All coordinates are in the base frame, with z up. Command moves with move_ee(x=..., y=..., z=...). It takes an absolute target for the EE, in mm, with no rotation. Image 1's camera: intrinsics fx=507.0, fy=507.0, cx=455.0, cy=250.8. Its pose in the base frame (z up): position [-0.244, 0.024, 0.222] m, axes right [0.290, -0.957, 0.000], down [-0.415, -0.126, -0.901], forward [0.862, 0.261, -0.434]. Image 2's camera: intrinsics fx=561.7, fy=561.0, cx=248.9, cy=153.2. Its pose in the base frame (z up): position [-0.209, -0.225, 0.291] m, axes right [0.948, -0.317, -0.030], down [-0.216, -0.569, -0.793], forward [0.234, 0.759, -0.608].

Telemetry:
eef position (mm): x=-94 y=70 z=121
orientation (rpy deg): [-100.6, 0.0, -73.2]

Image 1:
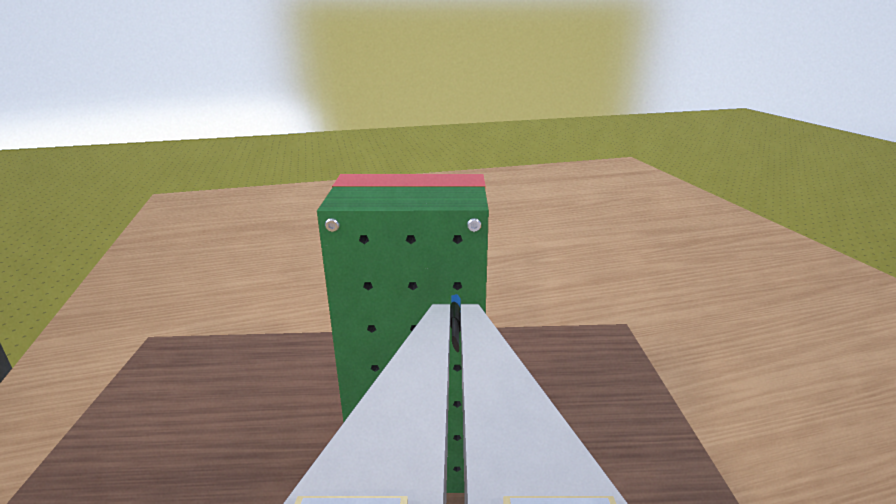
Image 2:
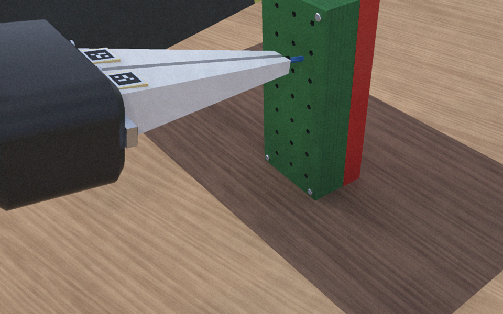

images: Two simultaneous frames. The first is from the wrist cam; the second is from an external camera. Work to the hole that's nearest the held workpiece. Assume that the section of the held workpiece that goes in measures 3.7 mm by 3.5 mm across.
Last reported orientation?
[-100.6, 0.0, -73.2]
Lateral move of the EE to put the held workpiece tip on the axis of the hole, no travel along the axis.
move_ee(x=-94, y=69, z=123)
